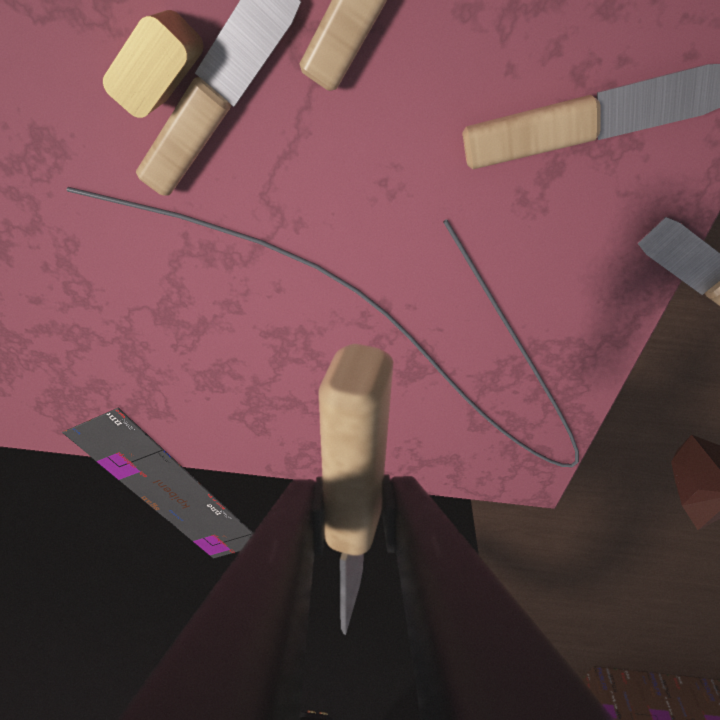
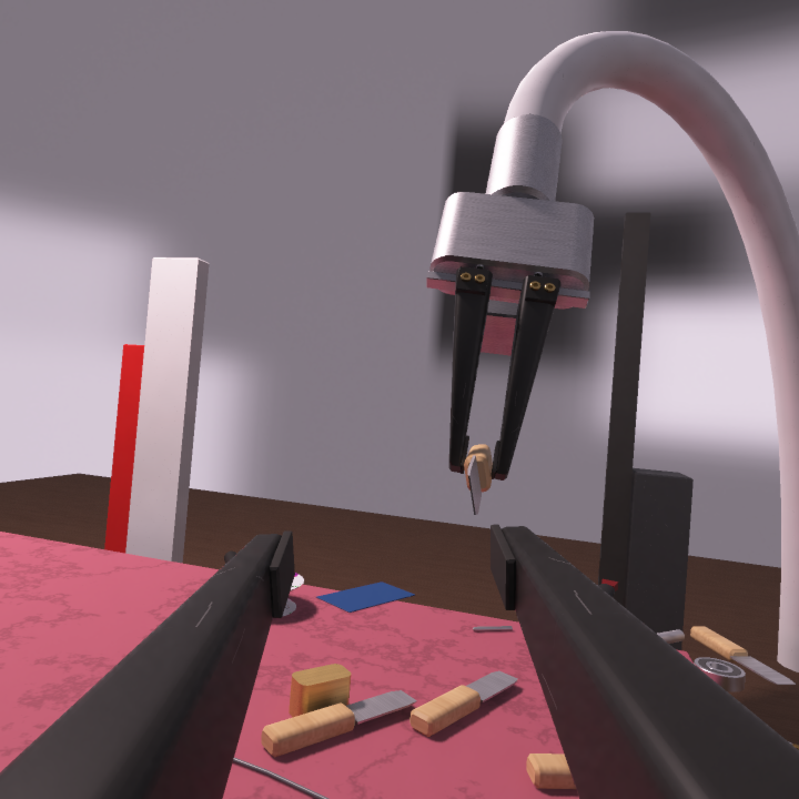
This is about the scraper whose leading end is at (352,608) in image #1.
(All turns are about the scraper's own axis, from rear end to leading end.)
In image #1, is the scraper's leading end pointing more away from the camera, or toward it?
away
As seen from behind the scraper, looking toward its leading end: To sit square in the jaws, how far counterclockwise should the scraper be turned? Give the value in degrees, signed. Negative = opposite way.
18
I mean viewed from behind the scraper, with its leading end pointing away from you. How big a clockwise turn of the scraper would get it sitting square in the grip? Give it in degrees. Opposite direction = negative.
-18
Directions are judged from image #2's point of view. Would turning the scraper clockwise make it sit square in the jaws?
yes
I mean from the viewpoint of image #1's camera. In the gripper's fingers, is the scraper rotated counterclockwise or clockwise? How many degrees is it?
clockwise, 18 deg
